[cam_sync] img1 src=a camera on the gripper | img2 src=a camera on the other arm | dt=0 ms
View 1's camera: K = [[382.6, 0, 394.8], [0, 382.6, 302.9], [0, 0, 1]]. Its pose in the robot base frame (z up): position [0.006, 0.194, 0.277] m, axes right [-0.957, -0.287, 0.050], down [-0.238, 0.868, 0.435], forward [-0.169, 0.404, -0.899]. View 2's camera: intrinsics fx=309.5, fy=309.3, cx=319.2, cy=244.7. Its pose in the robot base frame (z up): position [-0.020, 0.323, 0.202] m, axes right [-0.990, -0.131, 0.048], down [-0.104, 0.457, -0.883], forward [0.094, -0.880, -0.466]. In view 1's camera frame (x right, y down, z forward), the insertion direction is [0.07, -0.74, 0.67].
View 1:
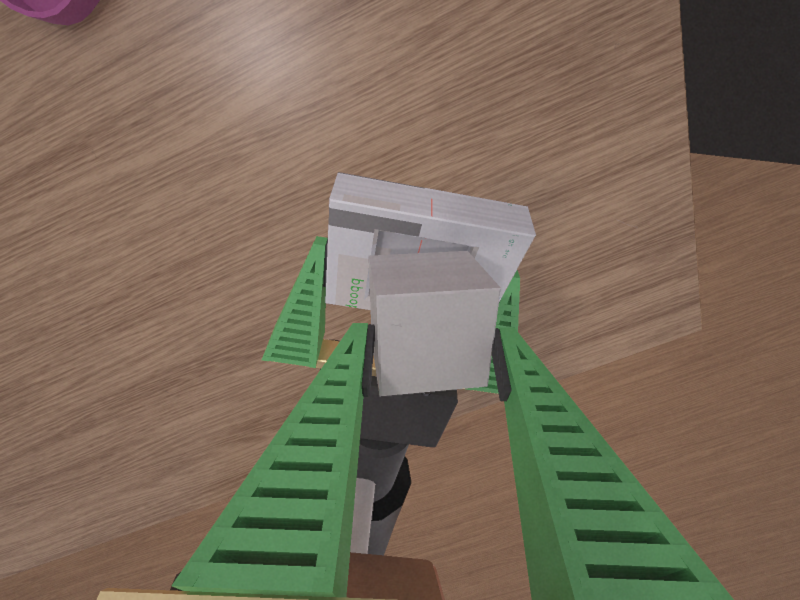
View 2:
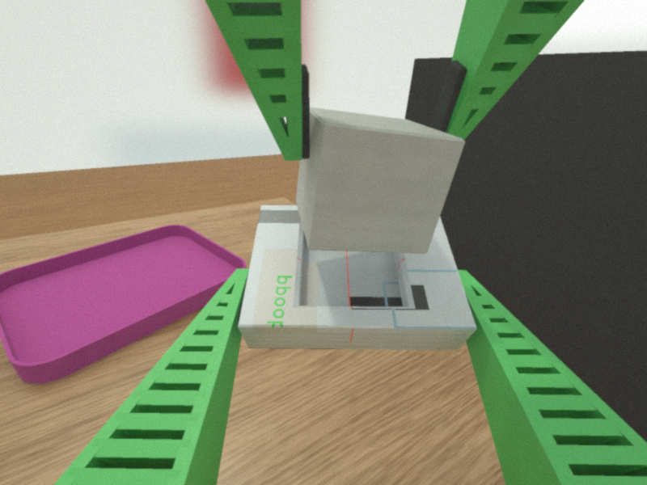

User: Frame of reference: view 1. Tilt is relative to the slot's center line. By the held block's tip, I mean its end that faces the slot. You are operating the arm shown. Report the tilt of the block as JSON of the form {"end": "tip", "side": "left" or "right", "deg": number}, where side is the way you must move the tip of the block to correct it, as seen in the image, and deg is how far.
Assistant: {"end": "tip", "side": "right", "deg": 11}
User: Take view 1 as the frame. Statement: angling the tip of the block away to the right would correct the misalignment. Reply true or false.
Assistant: true
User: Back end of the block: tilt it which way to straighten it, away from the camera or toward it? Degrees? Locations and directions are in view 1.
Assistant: Away from the camera, 21°
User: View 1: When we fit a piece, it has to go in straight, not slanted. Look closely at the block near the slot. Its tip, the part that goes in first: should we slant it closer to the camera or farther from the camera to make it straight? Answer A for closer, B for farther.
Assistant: A
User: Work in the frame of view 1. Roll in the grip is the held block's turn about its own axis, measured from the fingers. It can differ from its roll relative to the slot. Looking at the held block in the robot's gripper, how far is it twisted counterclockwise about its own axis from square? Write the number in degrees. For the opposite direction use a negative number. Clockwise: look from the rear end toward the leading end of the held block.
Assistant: 1
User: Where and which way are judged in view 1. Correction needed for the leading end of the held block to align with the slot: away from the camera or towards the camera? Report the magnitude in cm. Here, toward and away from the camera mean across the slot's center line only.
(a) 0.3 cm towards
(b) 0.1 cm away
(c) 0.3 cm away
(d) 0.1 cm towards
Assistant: c
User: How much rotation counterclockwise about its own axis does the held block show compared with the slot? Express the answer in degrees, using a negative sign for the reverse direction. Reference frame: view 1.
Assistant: 9
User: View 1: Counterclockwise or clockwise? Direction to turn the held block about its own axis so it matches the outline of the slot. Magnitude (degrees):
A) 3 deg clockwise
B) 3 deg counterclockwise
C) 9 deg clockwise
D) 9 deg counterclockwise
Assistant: C
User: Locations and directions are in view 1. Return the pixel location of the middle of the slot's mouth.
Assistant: (416, 276)
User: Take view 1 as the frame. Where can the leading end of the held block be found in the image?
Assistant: (417, 297)
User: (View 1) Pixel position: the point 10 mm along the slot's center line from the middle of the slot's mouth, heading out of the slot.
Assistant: (415, 296)
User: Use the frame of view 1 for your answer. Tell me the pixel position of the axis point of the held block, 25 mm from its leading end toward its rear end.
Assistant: (434, 338)
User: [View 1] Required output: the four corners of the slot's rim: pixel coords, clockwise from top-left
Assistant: (378, 233), (474, 249), (448, 311), (367, 298)
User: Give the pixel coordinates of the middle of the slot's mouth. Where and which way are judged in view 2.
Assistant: (350, 259)
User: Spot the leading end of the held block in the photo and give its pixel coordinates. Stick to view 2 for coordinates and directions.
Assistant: (353, 225)
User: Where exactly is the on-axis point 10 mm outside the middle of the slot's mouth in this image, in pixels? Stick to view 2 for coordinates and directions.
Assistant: (353, 238)
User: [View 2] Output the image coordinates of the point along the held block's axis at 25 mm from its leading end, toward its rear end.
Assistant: (372, 135)
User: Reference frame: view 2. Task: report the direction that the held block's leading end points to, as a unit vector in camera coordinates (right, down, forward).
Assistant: [-0.13, 0.87, 0.47]
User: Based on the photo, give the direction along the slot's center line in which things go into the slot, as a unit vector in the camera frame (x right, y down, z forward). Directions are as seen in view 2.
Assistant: [0.01, 0.63, 0.77]
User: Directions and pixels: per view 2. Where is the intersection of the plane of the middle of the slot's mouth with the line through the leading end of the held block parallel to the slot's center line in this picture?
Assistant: (350, 252)
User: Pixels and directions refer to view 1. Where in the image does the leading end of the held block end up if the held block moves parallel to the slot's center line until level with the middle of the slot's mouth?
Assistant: (418, 270)
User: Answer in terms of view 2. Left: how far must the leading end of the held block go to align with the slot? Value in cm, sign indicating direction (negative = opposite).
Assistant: 0.0
